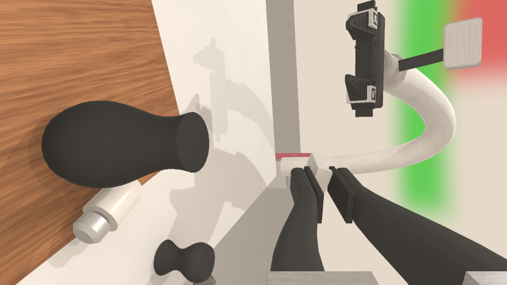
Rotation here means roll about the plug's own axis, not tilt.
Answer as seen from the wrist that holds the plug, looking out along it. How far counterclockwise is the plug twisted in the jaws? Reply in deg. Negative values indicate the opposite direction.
-15
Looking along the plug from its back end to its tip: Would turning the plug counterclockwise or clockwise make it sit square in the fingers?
counterclockwise
